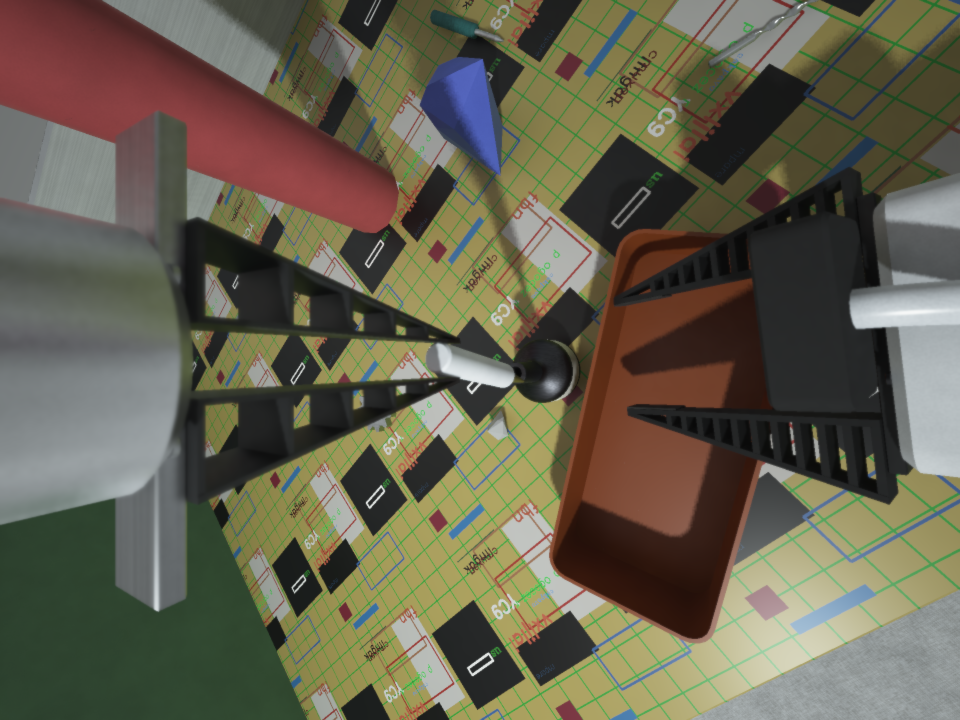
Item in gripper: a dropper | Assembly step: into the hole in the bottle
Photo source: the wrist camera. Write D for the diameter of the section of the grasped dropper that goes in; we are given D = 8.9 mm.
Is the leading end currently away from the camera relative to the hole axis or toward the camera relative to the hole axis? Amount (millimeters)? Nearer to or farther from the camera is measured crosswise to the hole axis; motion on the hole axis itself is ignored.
6.8 mm toward

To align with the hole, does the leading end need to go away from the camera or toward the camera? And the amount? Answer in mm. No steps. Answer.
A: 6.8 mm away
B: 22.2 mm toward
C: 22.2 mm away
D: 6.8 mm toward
A

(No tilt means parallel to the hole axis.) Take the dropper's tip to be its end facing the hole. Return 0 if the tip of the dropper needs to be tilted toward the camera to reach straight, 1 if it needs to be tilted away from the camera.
0

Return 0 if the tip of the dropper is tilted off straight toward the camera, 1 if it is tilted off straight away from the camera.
1

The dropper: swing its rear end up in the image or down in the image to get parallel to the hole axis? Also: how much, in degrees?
9.1° down

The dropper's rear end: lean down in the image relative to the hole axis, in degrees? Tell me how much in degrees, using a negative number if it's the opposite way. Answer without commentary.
-9.1

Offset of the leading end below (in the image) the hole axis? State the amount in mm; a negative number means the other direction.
5.8

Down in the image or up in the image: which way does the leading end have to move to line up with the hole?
up

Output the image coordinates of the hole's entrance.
(515, 373)

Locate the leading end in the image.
(523, 381)

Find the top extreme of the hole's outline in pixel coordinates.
(514, 366)

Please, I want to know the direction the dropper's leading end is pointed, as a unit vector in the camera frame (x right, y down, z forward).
[0.49, 0.15, 0.86]

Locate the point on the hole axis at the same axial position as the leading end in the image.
(513, 373)

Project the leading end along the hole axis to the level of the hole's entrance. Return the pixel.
(525, 380)
